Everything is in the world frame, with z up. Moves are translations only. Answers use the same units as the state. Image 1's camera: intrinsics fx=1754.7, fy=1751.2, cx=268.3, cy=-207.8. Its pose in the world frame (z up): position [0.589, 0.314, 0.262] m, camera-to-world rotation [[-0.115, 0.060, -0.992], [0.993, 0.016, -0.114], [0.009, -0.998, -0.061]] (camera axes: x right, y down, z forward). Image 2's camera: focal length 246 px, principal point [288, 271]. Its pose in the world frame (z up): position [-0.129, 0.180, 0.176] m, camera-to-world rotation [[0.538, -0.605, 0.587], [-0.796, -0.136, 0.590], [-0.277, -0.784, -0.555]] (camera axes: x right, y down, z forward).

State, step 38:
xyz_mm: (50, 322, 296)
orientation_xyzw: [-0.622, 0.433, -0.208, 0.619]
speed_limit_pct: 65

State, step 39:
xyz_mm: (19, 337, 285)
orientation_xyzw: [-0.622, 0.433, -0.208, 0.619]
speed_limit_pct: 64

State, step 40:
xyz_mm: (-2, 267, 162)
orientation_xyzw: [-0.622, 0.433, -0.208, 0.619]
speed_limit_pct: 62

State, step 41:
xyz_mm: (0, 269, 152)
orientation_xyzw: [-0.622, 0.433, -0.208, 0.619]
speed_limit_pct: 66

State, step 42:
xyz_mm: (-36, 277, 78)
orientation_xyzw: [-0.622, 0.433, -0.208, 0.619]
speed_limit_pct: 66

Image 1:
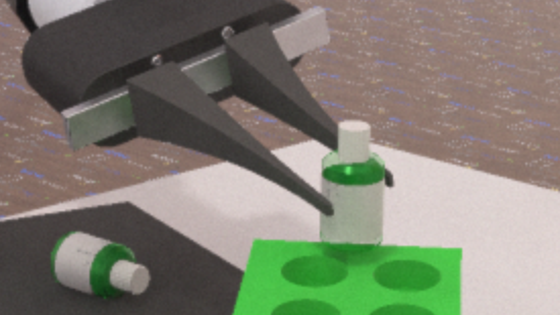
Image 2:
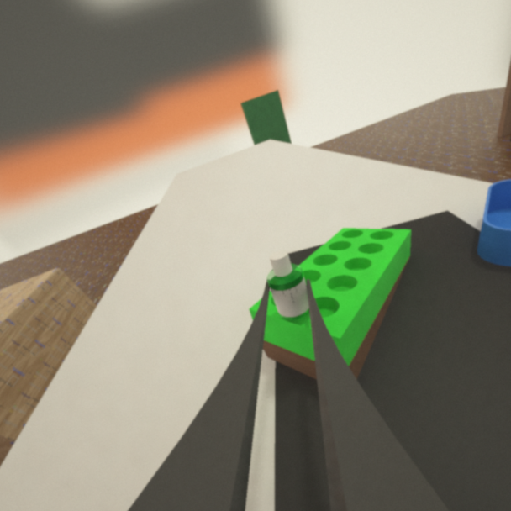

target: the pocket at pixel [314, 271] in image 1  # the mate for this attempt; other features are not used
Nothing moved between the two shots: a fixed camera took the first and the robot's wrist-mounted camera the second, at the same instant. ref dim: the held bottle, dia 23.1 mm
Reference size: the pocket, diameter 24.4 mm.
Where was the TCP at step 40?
(-2, 267, 162)
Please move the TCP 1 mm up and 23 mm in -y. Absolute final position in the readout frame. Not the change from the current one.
(-36, 254, 79)
